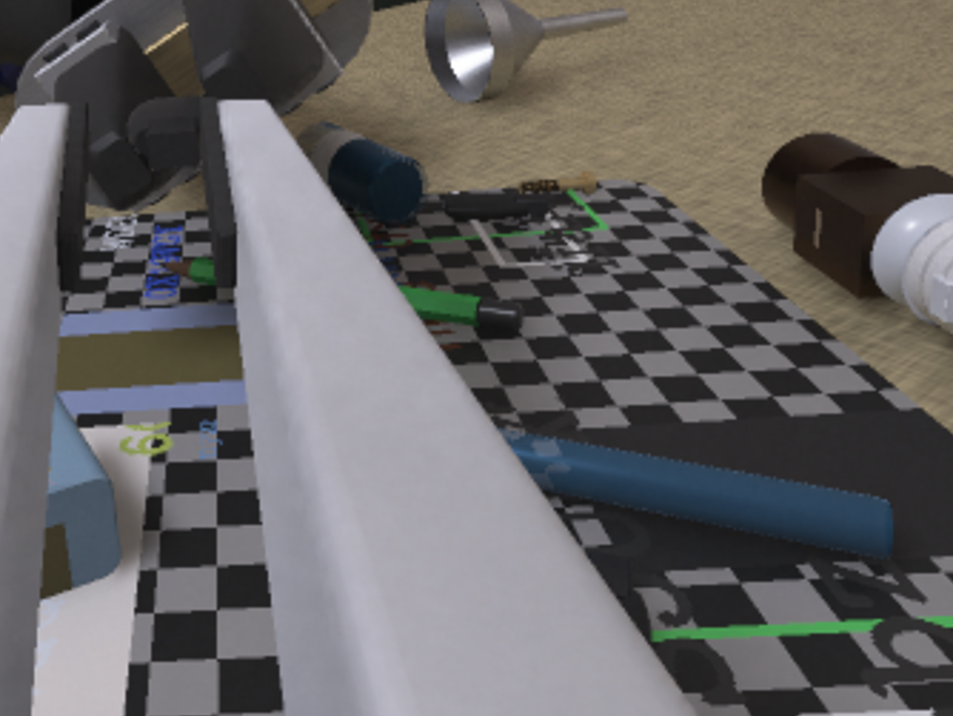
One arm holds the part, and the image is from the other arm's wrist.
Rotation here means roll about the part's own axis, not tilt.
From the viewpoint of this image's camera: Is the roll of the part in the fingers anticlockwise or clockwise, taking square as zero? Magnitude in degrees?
30° clockwise
